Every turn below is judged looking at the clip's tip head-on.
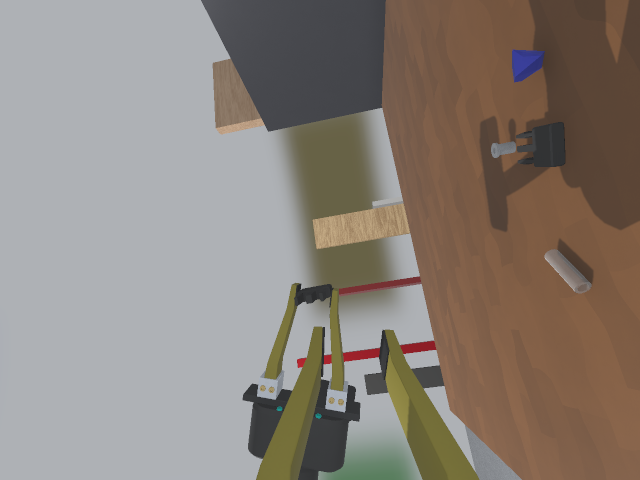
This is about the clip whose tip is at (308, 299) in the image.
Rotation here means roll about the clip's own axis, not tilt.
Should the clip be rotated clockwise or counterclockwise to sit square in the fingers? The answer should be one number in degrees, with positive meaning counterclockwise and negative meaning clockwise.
-18

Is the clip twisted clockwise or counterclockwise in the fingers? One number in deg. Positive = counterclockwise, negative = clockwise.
18
